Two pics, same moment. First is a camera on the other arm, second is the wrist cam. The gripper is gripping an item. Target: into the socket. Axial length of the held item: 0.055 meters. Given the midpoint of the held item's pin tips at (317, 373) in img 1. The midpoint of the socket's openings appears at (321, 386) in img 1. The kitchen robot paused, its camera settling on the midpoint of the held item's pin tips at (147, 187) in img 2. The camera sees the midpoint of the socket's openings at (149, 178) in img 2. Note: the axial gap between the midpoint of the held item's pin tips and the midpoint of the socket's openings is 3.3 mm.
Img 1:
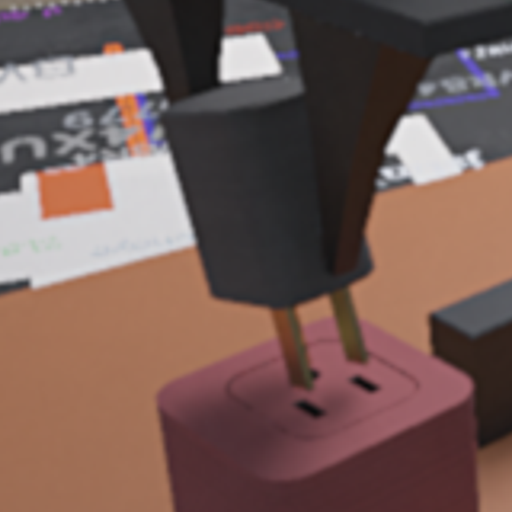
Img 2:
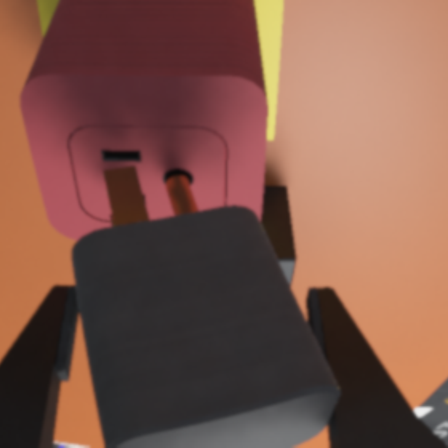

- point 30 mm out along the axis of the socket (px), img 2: (137, 301)

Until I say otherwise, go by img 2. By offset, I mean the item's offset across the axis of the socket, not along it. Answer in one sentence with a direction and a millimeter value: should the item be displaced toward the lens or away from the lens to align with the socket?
It should be displaced 1 mm away from the lens.

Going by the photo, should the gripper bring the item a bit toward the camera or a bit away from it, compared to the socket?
A bit away from the camera, 1 mm.
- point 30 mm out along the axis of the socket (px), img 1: (306, 246)

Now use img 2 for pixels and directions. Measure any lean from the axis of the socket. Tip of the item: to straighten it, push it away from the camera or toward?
Toward
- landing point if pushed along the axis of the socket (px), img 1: (318, 388)
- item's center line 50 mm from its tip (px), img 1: (247, 122)

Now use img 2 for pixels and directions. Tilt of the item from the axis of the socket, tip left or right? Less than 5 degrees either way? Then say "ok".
left
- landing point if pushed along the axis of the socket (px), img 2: (148, 176)
